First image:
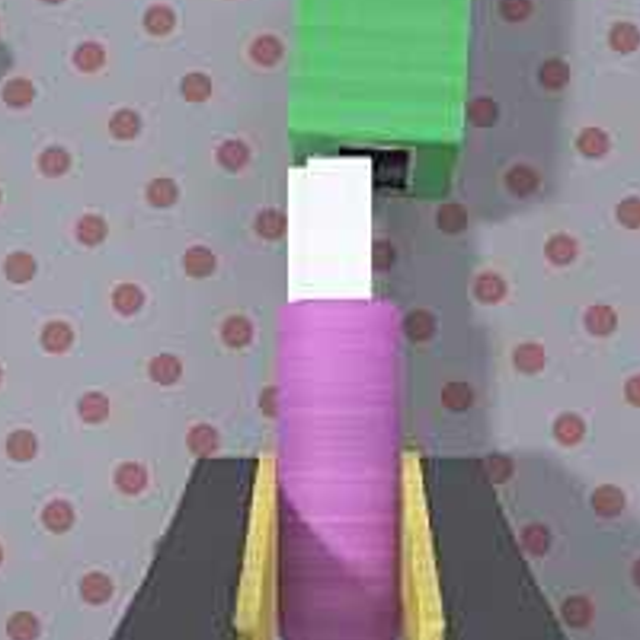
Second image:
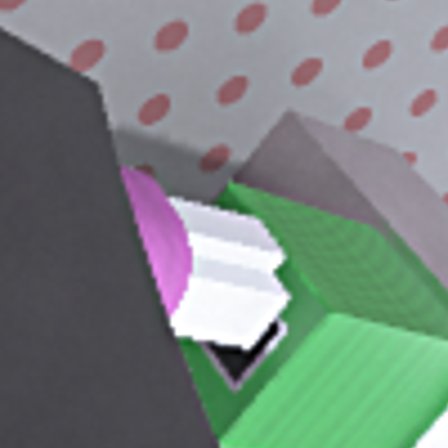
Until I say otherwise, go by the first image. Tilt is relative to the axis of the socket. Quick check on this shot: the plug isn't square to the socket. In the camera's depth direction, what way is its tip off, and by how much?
Toward the camera, 3°
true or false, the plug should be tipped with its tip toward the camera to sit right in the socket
false
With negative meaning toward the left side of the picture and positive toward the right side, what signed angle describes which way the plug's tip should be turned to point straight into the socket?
+4°
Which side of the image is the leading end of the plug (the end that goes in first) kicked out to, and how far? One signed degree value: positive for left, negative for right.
4°
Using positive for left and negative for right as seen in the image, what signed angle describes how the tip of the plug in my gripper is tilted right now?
4°
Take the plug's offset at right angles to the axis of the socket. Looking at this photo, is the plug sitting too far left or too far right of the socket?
It's sitting too far left.
